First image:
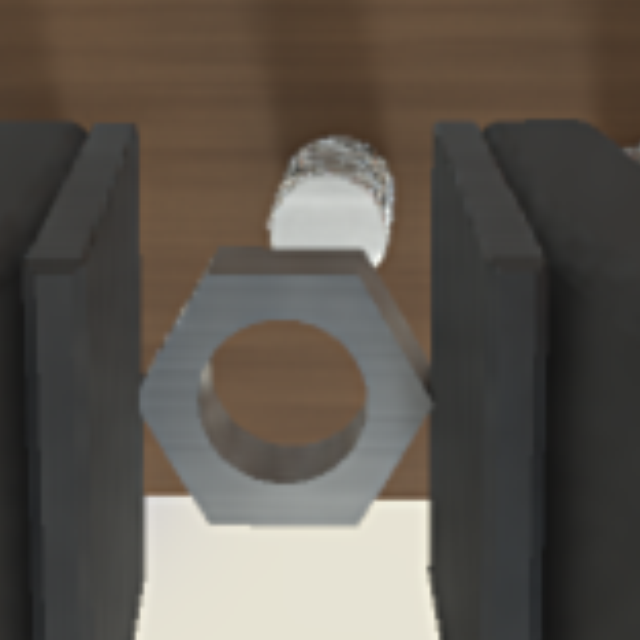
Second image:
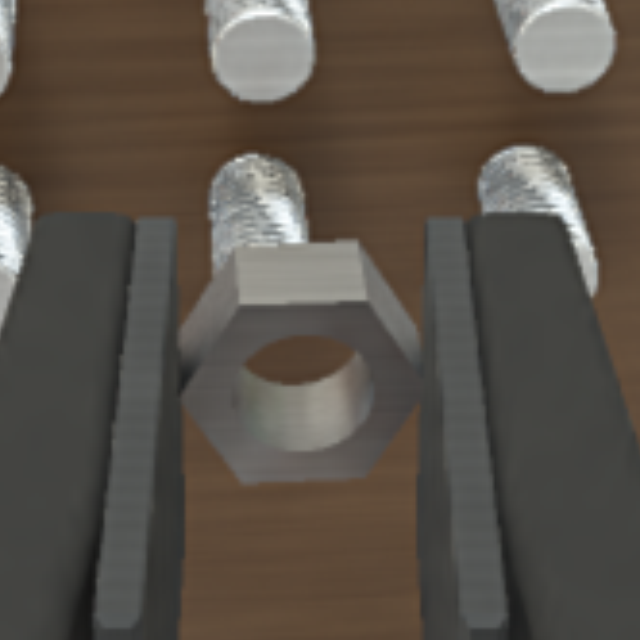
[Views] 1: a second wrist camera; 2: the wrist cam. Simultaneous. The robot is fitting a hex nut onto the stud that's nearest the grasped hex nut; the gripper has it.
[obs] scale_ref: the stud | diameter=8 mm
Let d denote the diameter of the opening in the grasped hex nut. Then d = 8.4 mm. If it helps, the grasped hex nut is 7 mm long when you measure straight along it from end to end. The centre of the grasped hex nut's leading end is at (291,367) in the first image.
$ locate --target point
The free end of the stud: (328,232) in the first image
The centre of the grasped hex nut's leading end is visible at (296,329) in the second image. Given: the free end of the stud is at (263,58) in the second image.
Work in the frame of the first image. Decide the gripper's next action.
It's lined up and straight, so slide it straight on.
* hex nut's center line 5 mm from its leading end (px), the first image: (285,392)
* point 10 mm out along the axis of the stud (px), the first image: (320,264)
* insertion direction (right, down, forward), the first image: [0.06, -0.25, 0.97]
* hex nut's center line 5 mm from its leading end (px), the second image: (301,376)
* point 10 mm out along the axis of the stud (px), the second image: (270,123)
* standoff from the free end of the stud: 35.9 mm
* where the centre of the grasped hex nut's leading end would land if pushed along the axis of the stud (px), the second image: (264,59)
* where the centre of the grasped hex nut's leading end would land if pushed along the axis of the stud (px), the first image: (326,230)
